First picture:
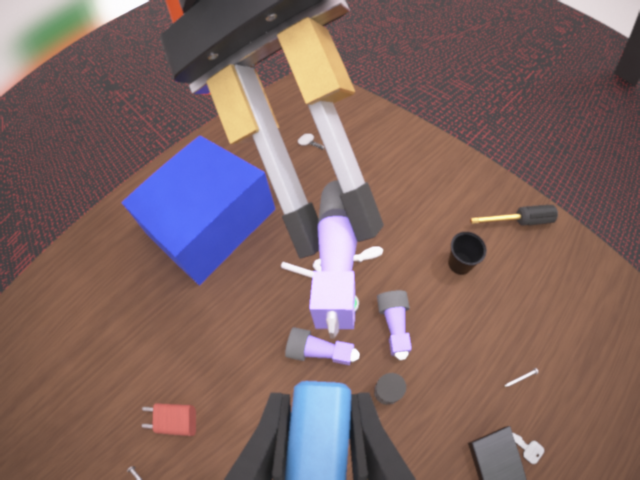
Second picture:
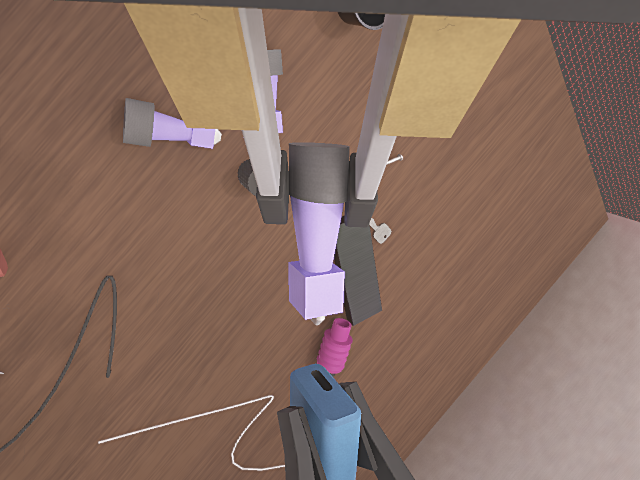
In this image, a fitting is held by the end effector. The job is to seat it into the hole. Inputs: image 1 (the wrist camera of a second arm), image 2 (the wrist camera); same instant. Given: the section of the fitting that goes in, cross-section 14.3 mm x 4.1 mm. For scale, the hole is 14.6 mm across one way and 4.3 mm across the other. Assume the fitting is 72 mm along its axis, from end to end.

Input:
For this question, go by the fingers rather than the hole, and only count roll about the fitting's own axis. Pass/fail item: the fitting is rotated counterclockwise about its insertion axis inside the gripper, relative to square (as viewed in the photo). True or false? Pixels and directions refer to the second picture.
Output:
True
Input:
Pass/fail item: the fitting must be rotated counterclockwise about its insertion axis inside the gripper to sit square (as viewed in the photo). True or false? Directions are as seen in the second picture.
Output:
False
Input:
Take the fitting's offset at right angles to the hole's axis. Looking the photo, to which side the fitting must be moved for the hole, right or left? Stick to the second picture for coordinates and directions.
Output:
Right
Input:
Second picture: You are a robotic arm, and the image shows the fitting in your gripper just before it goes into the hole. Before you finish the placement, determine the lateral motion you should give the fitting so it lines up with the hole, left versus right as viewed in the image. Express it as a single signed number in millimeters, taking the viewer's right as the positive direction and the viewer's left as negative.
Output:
+3.9 mm
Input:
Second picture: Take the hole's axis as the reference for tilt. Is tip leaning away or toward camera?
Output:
toward
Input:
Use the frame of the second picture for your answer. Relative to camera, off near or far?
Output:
Far
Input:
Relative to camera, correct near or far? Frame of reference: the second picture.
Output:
Near
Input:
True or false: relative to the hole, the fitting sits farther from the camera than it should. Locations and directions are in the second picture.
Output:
True
